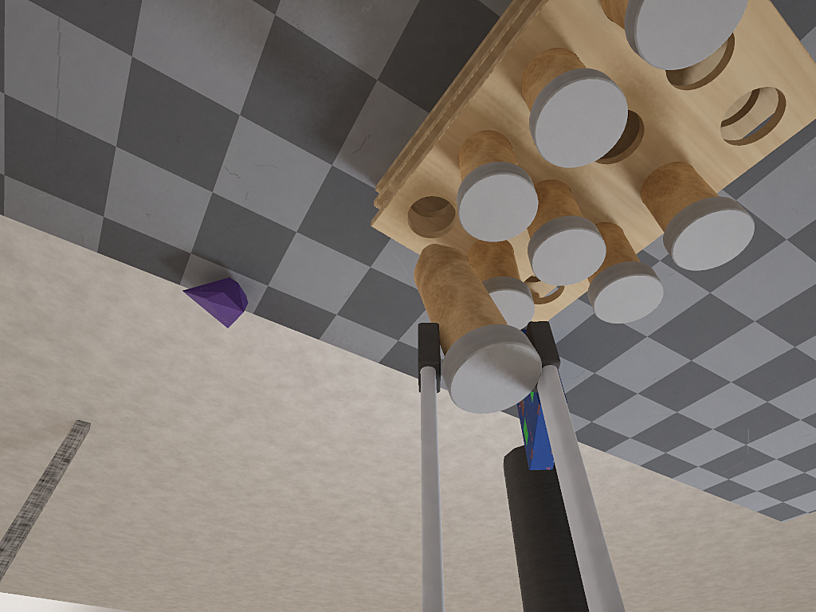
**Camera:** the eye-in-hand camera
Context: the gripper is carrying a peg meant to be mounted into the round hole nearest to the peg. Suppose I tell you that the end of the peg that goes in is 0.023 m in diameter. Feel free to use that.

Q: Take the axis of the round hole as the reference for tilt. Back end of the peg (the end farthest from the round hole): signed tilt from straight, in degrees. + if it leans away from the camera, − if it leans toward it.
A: -7.1°
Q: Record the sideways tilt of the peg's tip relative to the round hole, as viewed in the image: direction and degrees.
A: Left, 12.8°
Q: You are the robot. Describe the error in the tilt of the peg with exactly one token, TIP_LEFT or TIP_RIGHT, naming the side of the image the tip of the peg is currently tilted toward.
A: TIP_LEFT
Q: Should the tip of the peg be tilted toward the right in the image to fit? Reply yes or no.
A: yes
